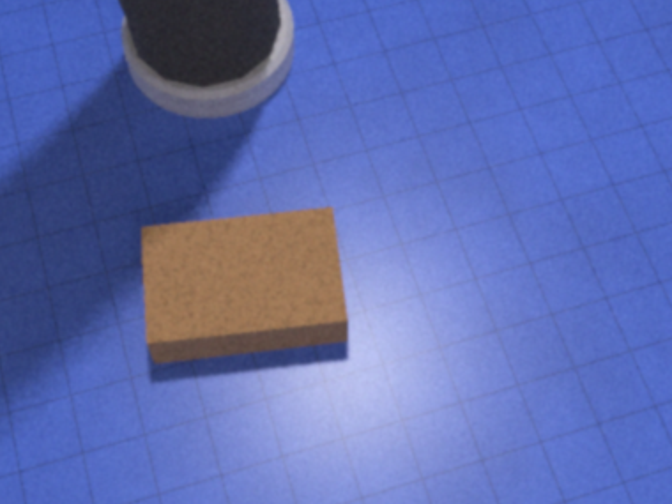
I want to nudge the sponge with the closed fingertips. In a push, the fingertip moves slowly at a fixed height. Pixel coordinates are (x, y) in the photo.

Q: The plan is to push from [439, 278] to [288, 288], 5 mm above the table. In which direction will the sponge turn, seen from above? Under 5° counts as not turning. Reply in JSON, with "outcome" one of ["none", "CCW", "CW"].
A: {"outcome": "none"}
